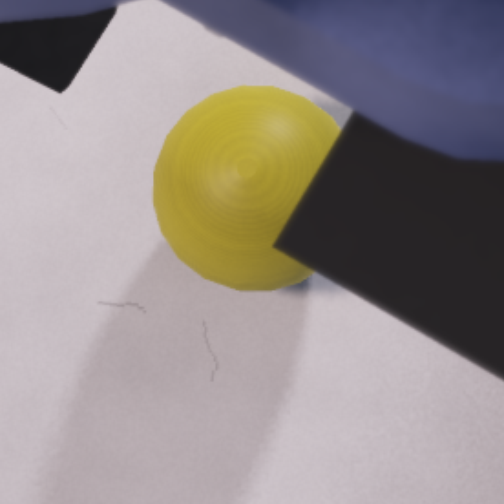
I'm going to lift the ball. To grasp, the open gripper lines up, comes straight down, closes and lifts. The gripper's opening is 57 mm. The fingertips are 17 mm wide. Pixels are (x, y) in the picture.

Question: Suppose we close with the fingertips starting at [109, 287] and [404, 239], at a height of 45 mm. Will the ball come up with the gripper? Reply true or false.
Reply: false
